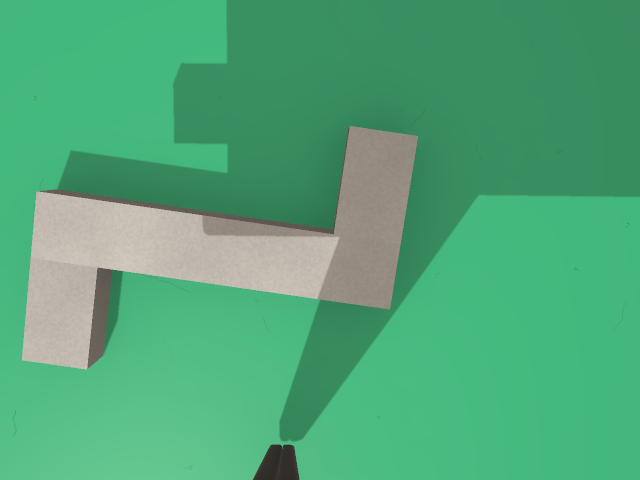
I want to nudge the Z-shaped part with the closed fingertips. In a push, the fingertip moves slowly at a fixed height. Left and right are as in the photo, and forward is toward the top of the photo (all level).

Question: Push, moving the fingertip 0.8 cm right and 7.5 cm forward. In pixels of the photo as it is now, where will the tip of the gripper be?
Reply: (311, 163)

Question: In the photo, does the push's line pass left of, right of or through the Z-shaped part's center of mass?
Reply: Right of it

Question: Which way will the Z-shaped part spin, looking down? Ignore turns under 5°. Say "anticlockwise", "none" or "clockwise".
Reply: anticlockwise
